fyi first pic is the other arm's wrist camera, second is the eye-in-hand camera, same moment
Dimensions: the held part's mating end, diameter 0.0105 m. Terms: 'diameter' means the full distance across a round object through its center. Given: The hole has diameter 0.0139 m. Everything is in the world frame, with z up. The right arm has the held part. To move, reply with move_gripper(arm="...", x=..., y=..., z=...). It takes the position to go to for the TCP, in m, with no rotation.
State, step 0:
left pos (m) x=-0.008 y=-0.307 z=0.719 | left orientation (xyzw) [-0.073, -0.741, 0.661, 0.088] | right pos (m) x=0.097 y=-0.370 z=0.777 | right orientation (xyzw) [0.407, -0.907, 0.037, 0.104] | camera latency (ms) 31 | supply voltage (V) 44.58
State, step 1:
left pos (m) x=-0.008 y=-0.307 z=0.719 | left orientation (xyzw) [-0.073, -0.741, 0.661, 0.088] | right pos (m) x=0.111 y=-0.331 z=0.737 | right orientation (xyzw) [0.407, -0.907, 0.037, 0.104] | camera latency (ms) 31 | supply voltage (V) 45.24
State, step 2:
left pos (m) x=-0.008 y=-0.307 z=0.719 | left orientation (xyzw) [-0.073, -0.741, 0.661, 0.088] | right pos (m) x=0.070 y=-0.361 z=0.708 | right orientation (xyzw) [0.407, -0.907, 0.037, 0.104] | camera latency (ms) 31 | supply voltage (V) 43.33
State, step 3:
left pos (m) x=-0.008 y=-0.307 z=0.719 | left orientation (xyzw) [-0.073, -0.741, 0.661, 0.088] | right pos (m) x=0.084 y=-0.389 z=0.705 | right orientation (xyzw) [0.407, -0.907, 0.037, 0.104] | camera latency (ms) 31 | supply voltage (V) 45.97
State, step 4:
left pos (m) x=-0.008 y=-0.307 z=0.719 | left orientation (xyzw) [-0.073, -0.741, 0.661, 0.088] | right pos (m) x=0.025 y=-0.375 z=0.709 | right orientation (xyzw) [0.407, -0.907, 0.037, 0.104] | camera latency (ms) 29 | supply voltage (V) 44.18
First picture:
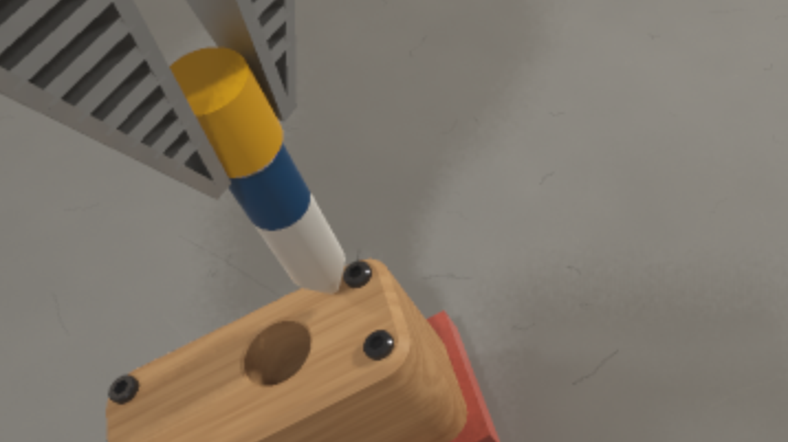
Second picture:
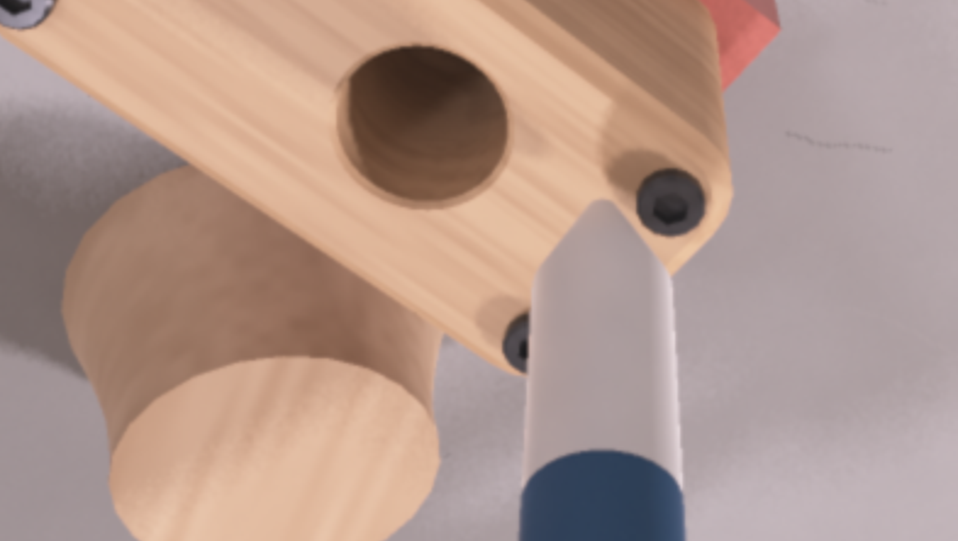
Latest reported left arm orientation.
[-0.073, -0.741, 0.661, 0.088]
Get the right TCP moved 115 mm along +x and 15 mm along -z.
move_gripper(arm="right", x=0.140, y=-0.375, z=0.694)
